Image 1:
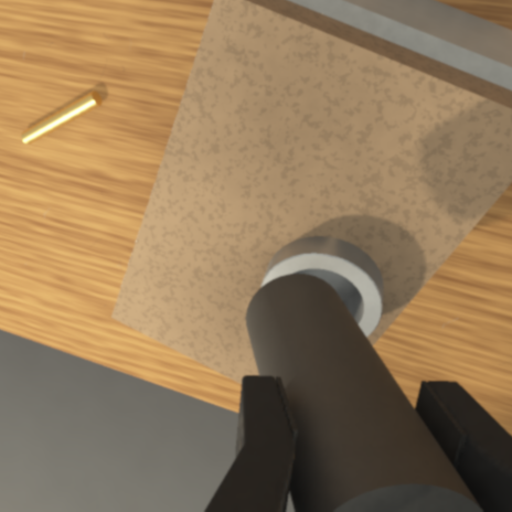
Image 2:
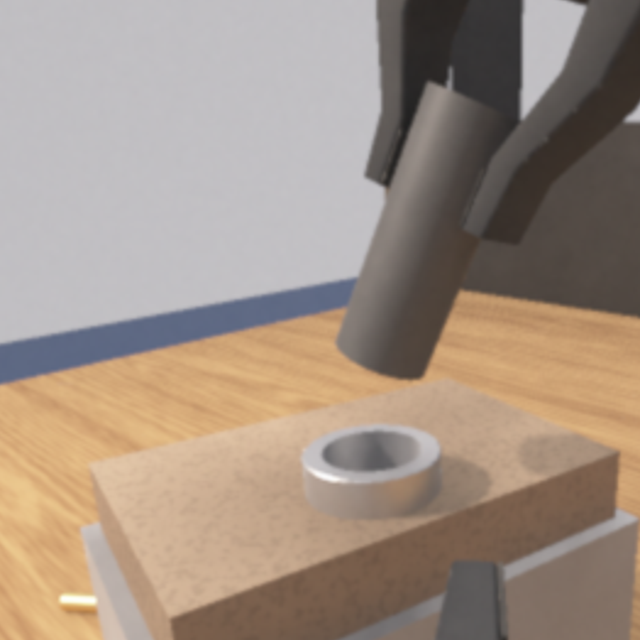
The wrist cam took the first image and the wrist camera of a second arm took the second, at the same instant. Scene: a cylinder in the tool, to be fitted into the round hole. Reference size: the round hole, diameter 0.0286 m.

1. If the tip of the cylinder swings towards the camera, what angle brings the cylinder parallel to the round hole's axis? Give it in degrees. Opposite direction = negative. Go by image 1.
13
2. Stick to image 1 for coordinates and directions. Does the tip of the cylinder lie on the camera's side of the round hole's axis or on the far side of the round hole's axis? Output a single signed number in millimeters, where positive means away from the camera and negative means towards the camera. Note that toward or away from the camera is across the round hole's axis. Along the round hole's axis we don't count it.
-12
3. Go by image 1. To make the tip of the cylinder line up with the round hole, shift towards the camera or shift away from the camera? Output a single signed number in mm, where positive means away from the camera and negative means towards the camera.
12
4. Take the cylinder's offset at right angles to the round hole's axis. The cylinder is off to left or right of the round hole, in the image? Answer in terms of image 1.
Left
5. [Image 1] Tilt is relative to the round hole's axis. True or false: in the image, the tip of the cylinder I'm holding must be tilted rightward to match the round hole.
True
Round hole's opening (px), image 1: (318,304)
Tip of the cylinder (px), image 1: (294,317)
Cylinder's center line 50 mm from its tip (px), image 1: (349,441)
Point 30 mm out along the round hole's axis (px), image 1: (305,366)
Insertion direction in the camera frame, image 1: [0.36, -0.51, 0.78]
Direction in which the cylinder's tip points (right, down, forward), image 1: [0.02, -0.36, 0.93]
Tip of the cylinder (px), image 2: (380,357)
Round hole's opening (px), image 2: (372,450)
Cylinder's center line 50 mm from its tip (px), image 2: (444,192)
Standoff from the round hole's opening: 24 mm
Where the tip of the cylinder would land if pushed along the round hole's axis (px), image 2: (384,432)
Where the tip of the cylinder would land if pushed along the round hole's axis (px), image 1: (305,272)
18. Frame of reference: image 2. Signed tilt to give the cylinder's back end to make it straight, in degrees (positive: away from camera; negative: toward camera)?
+5°
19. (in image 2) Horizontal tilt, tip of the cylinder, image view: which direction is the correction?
Right
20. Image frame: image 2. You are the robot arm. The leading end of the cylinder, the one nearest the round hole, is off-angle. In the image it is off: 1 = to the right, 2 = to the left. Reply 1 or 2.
2
